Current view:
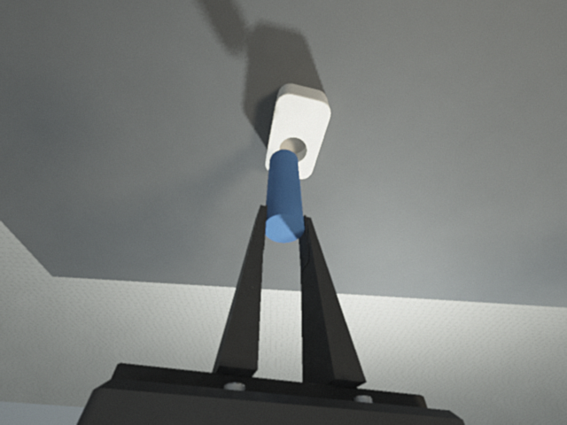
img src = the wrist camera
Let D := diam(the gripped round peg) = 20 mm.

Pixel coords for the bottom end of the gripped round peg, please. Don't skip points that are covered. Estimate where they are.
[283, 162]
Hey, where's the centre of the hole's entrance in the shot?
[293, 150]
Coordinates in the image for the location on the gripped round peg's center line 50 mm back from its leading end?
[283, 210]
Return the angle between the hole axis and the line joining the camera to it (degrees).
26.2 deg
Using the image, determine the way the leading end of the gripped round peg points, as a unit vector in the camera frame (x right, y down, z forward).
[0.00, -0.66, 0.75]
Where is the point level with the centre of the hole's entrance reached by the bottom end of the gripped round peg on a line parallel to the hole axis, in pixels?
[285, 148]
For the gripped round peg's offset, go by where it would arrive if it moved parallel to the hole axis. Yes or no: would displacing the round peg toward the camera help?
No
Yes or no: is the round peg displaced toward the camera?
Yes
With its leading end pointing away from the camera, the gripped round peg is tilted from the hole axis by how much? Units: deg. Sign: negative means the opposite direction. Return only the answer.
-1.0
